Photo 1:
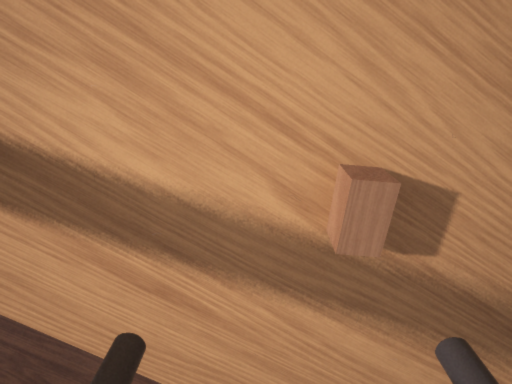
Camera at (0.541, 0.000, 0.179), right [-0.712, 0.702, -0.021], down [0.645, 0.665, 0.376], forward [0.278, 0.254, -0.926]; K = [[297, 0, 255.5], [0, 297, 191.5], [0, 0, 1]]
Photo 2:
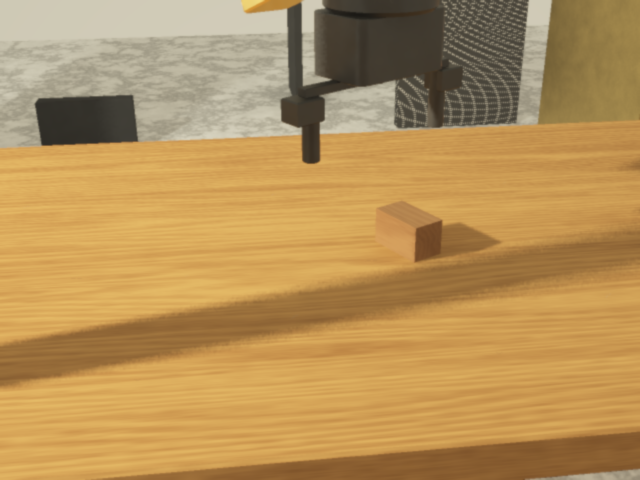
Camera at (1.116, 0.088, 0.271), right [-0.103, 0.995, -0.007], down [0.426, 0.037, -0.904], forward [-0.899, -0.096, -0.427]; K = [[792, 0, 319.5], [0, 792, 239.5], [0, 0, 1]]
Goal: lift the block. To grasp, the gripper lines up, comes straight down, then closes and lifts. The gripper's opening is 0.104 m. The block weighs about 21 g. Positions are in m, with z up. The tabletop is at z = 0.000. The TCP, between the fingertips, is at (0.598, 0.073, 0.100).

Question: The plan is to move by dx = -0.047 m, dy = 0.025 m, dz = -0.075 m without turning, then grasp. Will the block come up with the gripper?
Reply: Yes.

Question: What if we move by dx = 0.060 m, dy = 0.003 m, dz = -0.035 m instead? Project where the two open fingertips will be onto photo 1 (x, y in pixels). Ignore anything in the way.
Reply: (106, 347) and (301, 350)

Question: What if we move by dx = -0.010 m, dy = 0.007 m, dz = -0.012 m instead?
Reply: (186, 313) and (450, 316)

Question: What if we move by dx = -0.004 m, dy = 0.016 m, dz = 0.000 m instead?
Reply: (187, 360) and (469, 365)

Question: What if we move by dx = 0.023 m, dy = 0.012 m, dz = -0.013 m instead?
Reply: (146, 358) and (387, 362)

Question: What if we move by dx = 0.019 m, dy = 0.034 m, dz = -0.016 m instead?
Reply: (191, 374) and (418, 378)

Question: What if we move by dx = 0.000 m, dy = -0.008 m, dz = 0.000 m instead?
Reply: (128, 332) and (421, 337)
